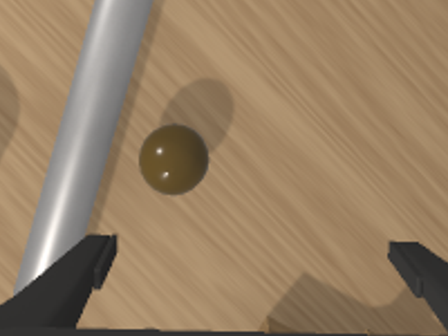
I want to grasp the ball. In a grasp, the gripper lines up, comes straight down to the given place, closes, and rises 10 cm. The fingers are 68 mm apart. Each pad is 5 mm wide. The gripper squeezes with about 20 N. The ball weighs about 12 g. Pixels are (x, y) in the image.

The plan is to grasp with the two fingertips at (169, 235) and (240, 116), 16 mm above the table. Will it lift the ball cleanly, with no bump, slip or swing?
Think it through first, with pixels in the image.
Way in: clear.
The fingers overlap it by 9 mm from their tips.
They only catch its edge, so the first finger pushes it aside.
Answer: No.
